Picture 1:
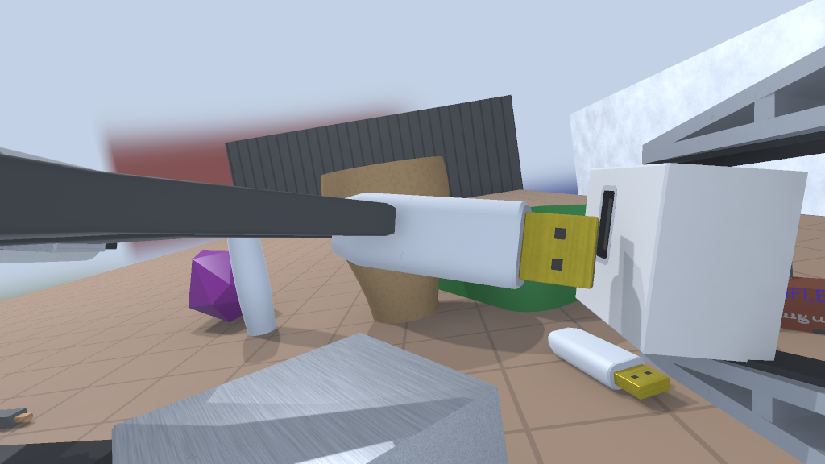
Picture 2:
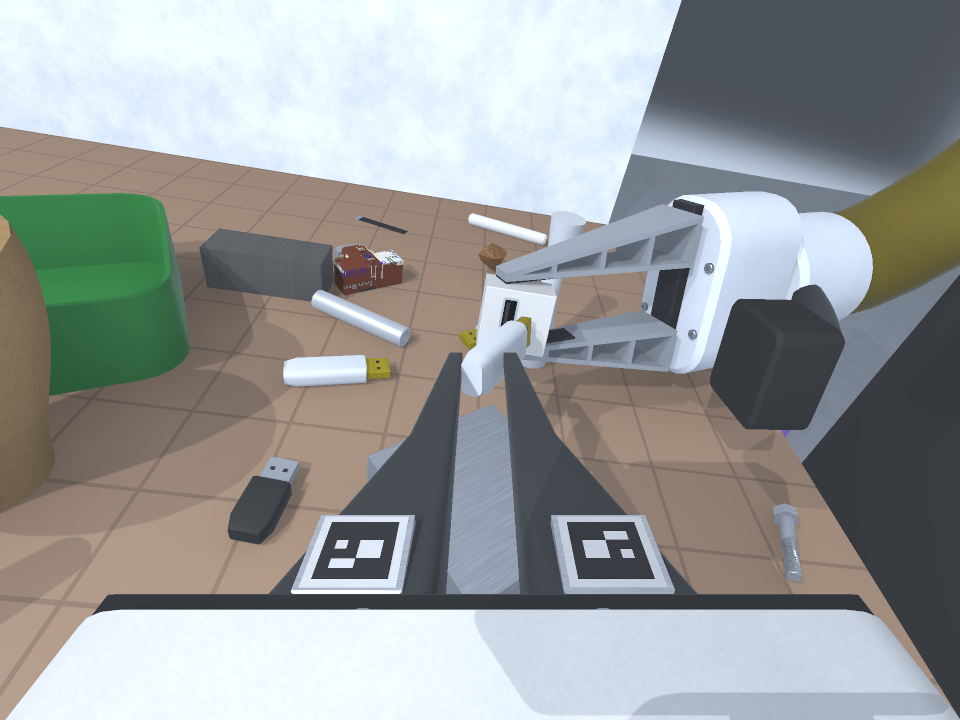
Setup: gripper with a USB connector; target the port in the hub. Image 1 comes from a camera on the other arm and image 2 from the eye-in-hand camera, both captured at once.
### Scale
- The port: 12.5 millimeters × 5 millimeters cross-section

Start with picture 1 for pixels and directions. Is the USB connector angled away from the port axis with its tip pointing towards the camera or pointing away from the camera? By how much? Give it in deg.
25° towards
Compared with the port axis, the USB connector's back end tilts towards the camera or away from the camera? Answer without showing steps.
Away
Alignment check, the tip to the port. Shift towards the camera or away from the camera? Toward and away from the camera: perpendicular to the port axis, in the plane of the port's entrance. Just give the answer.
Away
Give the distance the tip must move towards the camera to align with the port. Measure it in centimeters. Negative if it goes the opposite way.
-0.73
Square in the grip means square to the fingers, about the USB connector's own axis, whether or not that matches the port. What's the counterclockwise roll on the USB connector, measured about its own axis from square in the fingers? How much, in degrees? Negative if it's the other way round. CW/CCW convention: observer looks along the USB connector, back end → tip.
-1
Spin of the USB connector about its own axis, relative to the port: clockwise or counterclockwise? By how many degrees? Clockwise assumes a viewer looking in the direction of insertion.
9° counterclockwise
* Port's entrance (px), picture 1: (605, 224)
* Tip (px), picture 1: (595, 253)
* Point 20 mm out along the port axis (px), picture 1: (496, 216)
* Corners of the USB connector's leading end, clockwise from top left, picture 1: (598, 216), (600, 219), (593, 288), (591, 289)
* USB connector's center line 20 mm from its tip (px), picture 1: (481, 241)
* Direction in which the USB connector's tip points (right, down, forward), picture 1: [0.89, 0.09, -0.45]
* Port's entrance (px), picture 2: (508, 314)
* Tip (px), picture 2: (525, 330)
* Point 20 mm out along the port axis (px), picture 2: (511, 332)
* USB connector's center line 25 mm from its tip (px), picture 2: (502, 350)
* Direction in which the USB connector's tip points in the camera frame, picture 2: [0.42, -0.35, 0.84]
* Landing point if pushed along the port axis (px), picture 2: (525, 326)
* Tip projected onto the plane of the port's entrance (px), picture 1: (620, 255)
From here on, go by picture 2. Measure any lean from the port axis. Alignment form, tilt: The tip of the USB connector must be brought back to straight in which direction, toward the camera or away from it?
The tip must be brought back 8° toward the camera.
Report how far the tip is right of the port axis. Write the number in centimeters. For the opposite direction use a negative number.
+0.58
